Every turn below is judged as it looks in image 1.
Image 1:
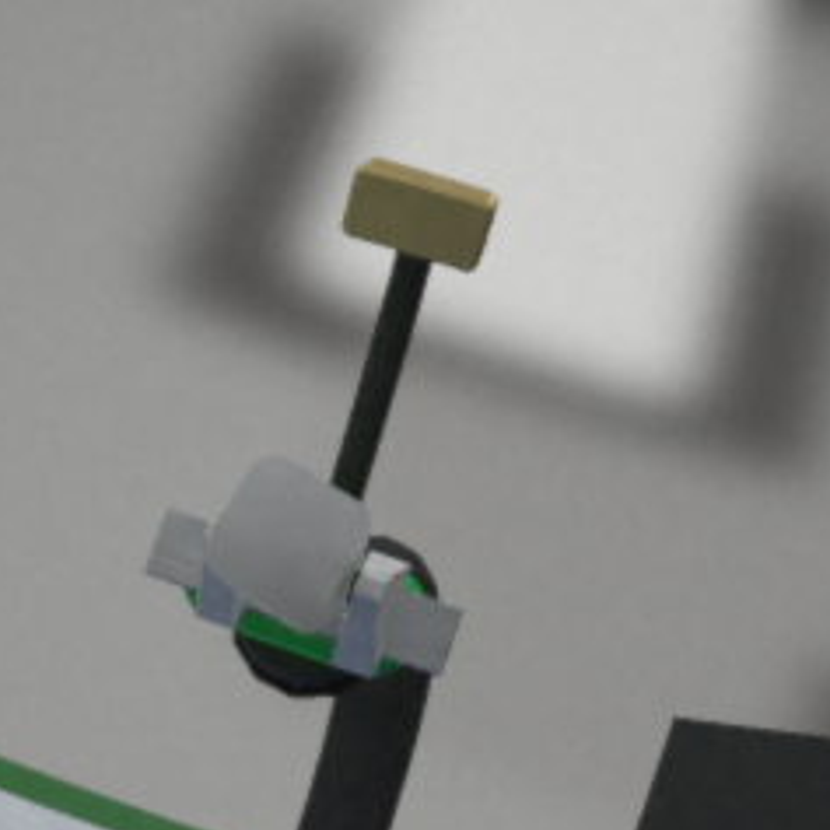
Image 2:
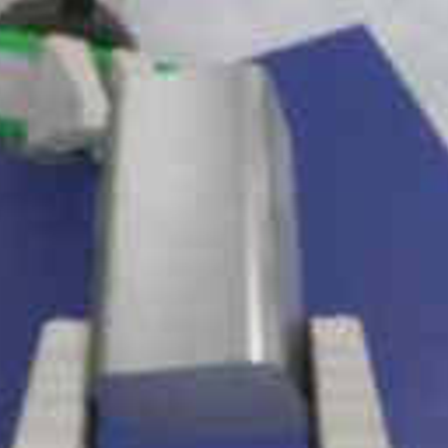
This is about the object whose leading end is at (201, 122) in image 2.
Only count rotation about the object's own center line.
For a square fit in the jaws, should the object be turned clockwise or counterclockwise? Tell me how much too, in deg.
counterclockwise, 12 degrees
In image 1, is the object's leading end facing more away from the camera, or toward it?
toward
